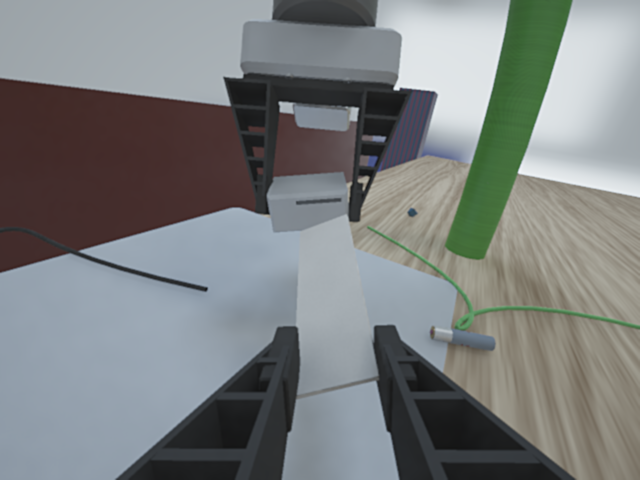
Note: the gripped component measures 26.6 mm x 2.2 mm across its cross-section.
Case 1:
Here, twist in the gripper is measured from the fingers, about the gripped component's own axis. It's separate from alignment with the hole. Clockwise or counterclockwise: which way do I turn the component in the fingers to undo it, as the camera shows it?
clockwise

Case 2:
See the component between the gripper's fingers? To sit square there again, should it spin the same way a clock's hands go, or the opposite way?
It should spin the same way as a clock's hands, by 20°.

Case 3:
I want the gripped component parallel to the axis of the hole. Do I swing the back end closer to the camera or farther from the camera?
Closer

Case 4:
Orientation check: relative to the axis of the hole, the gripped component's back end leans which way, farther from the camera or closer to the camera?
Farther

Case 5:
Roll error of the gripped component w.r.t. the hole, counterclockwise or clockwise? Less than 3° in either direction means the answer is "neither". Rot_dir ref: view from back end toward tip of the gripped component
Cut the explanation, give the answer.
Counterclockwise

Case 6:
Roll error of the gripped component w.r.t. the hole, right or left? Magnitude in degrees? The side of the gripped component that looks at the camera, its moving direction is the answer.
Left, 19°

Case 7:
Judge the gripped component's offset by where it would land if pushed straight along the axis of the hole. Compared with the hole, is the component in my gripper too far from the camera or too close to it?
It's too far from the camera.

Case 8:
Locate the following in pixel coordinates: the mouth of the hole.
(318,201)

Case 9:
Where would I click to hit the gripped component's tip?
(323,224)

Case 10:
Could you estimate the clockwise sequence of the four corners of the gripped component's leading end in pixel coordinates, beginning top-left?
(300,231), (346,214), (347,217), (301,234)

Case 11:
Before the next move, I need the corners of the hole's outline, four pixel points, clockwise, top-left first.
(295,200), (341,197), (341,201), (296,205)

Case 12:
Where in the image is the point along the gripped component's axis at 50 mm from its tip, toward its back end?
(328,296)

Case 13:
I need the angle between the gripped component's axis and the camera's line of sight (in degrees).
34°

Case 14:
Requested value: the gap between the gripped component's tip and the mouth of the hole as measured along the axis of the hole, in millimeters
22.9 mm

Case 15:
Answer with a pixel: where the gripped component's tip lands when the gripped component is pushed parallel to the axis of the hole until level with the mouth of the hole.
(322,206)

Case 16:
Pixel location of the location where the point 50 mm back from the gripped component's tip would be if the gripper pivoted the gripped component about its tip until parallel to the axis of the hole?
(326,284)

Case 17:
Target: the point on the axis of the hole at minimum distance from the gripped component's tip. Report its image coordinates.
(319,218)
